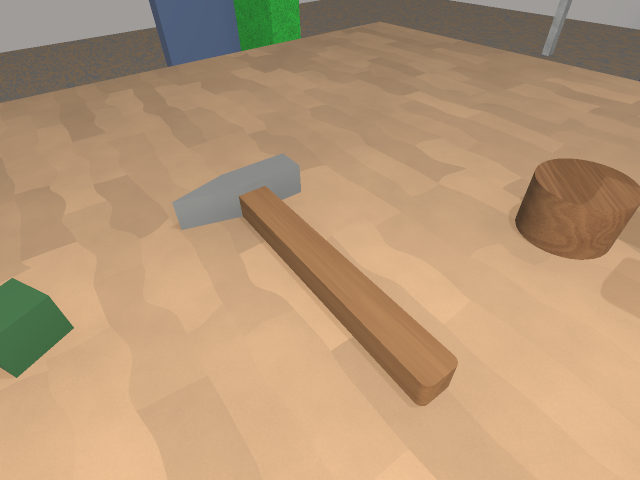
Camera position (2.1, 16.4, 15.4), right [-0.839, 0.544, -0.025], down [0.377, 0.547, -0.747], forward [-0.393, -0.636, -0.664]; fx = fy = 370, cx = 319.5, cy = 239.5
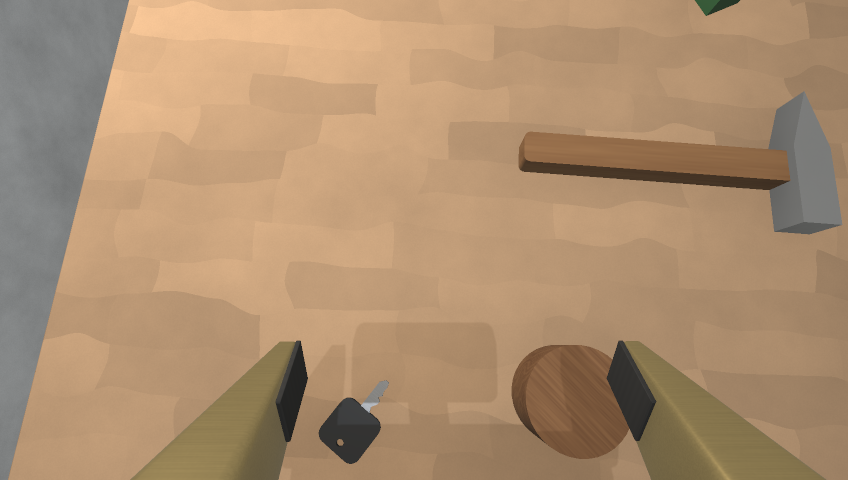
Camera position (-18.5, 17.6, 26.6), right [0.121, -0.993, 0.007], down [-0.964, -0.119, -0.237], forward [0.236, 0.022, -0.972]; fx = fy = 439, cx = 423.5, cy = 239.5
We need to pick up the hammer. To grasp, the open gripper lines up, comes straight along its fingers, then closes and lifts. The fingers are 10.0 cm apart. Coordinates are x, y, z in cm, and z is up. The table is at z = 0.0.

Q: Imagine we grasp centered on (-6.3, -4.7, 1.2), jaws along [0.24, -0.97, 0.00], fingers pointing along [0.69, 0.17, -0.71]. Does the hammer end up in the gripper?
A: Yes
